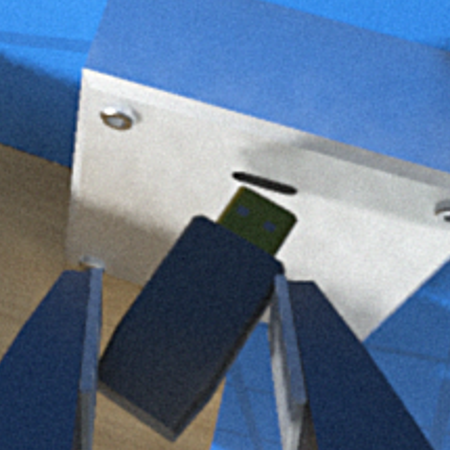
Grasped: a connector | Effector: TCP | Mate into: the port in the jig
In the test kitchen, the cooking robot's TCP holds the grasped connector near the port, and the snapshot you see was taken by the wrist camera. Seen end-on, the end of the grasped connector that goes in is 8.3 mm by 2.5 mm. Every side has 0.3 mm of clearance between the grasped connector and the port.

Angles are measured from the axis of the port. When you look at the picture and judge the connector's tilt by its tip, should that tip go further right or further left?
The tip should go further left.
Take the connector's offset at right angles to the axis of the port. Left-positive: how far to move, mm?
1 mm
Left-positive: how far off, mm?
-1 mm
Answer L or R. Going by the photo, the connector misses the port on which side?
R
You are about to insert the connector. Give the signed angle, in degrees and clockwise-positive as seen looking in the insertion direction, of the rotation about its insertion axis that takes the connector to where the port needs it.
+7°
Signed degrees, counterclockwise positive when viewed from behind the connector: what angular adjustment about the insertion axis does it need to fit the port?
-7
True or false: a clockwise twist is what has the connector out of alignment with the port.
False
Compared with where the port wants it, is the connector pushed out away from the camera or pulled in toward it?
Pulled in
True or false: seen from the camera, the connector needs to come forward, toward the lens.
False
